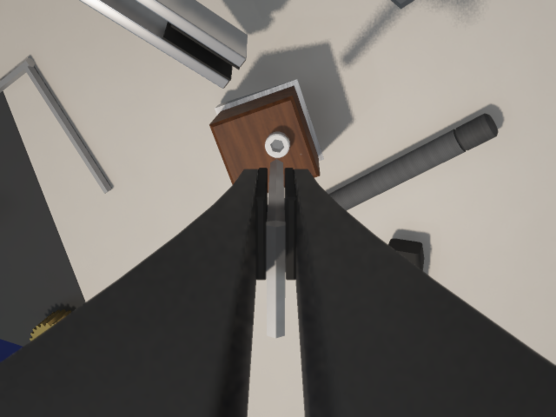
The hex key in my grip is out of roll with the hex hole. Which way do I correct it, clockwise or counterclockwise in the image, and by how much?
Counterclockwise, by 19°.

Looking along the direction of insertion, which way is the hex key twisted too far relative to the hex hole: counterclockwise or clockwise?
clockwise

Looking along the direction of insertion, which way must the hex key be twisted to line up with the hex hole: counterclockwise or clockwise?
counterclockwise

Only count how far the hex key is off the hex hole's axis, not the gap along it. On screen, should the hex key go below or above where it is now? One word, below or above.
above

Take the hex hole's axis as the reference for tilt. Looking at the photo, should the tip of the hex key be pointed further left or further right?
It should be pointed further right.

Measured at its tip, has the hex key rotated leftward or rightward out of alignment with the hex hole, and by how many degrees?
Leftward, 2°

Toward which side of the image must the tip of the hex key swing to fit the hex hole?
Right
